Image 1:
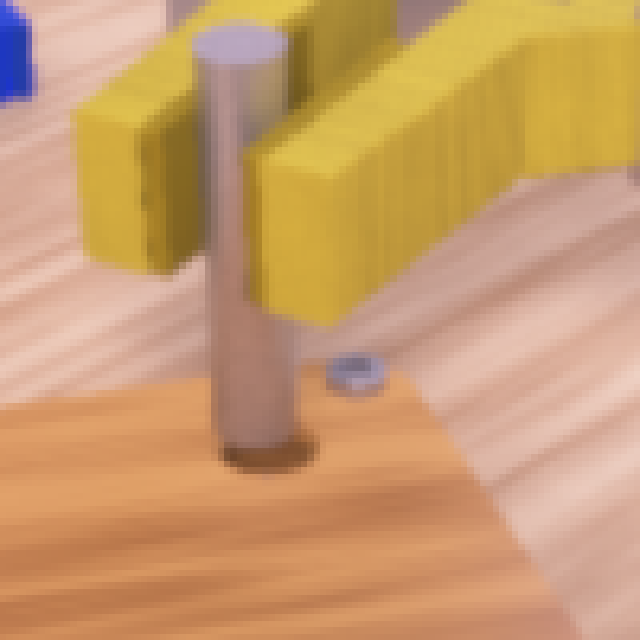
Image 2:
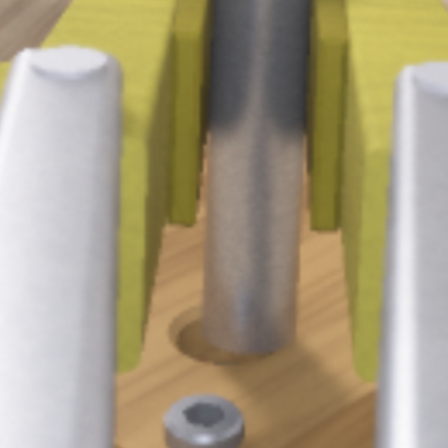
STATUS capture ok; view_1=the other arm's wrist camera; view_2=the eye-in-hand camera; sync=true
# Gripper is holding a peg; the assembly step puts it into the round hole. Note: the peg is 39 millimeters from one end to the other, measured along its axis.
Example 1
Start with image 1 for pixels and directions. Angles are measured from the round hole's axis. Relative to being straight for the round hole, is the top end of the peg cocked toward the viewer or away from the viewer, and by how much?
Toward the viewer, 2°
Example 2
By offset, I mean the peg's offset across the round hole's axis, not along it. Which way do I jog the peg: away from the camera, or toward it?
toward
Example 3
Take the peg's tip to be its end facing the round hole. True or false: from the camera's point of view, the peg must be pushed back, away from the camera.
False
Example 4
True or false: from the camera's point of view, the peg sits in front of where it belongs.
False
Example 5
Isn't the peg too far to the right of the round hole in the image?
No
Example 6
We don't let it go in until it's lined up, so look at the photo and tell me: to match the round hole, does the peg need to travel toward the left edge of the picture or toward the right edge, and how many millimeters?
Toward the right edge, 1.0 mm
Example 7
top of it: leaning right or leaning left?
left
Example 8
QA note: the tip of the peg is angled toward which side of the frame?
Right
